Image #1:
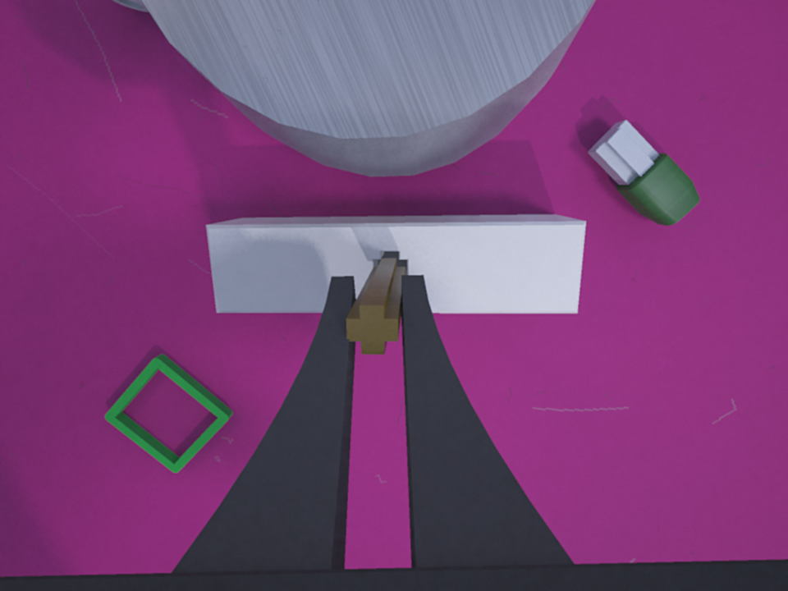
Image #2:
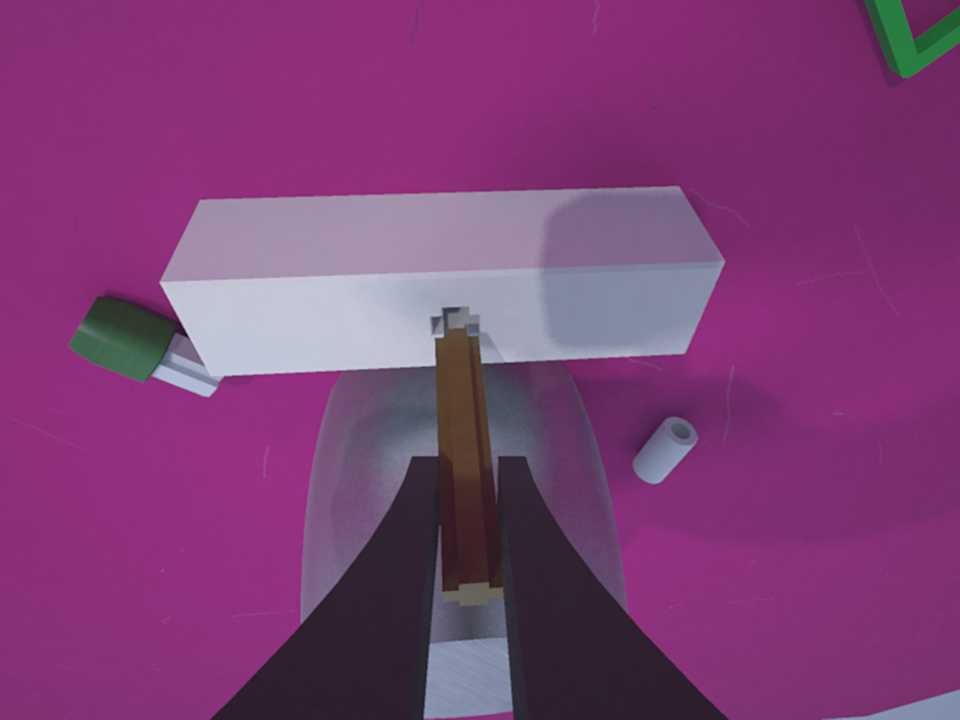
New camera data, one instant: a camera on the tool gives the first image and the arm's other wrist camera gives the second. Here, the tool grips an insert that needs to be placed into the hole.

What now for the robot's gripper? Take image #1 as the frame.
It's lined up and straight, so guide it straight in.
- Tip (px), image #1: [389, 274]
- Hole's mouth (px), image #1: [390, 268]
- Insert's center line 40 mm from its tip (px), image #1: [376, 315]
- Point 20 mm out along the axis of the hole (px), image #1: [385, 283]
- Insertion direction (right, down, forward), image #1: [0.05, -0.25, 0.97]
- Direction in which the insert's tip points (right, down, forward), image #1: [0.05, -0.25, 0.97]
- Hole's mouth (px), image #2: [456, 326]
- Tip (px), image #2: [456, 343]
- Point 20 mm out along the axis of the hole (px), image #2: [461, 402]
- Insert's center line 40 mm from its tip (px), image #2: [470, 536]
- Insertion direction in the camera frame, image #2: [-0.08, -0.74, 0.66]
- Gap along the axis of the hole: 6 mm
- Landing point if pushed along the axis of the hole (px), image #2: [455, 324]
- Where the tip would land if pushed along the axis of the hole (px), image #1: [390, 270]
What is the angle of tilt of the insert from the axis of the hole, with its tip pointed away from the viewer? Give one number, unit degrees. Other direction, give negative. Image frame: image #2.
0
